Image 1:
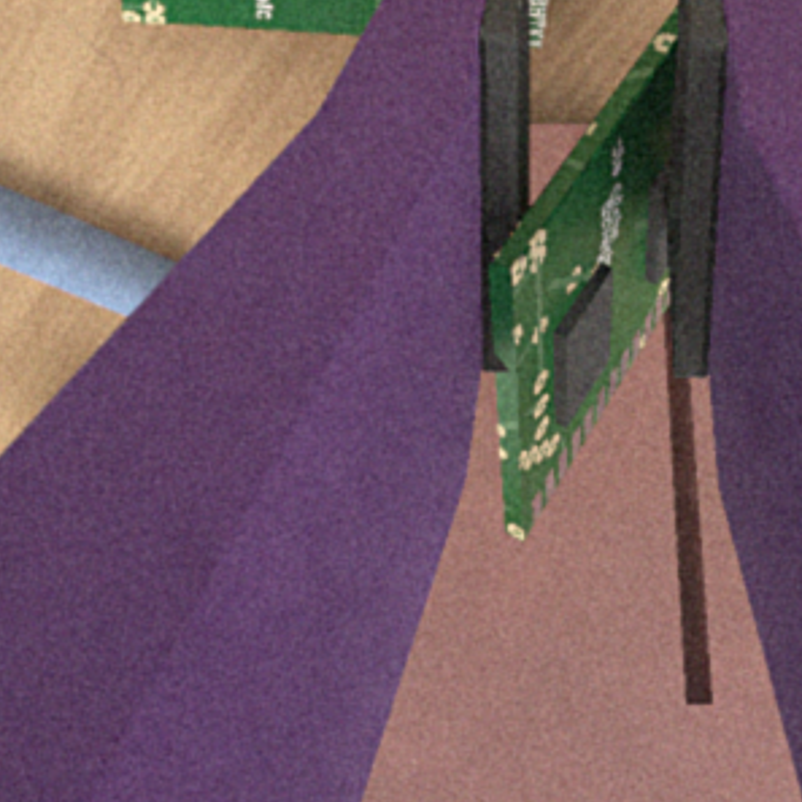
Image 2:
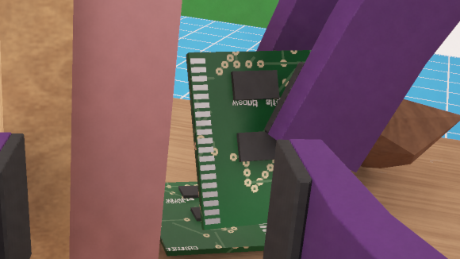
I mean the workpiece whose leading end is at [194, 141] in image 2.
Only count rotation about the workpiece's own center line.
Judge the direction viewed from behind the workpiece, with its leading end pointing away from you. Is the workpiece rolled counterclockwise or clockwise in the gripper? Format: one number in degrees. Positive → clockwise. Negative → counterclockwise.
27

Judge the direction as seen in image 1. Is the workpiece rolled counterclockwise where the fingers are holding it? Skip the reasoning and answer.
no

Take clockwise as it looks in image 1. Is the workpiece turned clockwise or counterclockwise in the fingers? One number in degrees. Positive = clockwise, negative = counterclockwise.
27

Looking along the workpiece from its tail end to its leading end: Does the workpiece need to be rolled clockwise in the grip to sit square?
no
